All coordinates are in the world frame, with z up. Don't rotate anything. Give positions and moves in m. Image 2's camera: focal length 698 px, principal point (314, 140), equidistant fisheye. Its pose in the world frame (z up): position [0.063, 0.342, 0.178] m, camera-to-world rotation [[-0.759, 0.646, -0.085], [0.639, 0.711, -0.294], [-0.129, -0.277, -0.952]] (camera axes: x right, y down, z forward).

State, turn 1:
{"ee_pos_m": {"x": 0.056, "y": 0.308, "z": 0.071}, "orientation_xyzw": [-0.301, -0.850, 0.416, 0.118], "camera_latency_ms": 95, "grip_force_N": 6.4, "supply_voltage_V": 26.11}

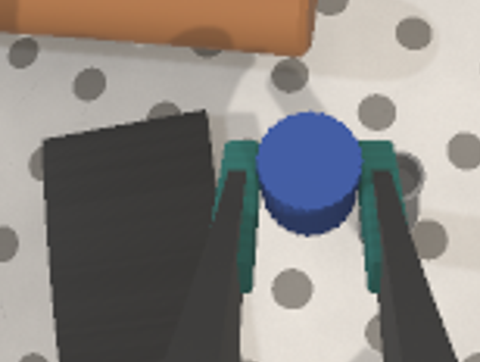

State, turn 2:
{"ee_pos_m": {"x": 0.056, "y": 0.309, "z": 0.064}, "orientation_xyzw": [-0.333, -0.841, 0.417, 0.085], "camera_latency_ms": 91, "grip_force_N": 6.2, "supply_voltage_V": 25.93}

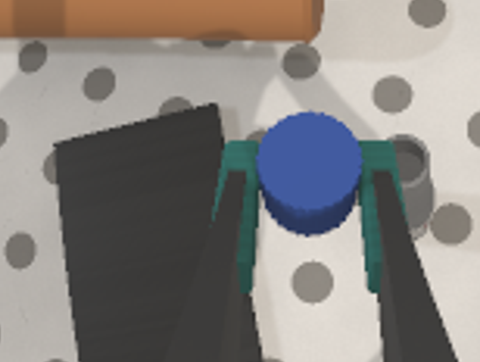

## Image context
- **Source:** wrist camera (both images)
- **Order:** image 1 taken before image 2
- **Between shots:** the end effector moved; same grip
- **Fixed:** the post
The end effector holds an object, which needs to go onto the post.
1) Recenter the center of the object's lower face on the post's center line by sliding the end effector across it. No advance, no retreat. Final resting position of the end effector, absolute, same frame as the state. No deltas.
{"x": 0.040, "y": 0.315, "z": 0.064}

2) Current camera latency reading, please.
91 ms
